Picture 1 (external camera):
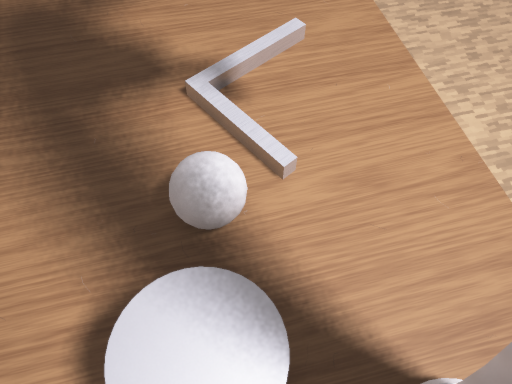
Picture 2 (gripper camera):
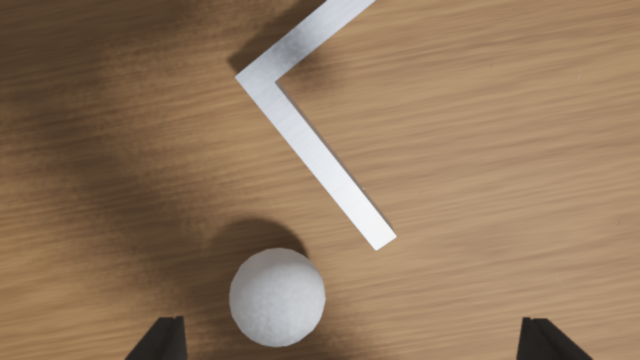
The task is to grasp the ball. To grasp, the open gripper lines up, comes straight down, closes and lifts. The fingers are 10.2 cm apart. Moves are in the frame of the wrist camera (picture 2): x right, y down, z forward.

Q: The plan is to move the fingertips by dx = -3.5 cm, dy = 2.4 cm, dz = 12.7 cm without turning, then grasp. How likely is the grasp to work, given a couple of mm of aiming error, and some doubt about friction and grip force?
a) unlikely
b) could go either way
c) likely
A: b

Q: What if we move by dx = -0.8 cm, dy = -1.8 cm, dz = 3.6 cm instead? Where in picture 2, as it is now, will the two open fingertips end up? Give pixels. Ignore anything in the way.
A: [192, 259] and [457, 259]

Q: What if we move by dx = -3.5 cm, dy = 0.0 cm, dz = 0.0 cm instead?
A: [73, 336] and [405, 337]

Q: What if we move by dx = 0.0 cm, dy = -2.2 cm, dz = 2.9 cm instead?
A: [208, 249] and [485, 250]

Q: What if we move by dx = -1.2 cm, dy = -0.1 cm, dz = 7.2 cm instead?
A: [205, 282] and [426, 282]
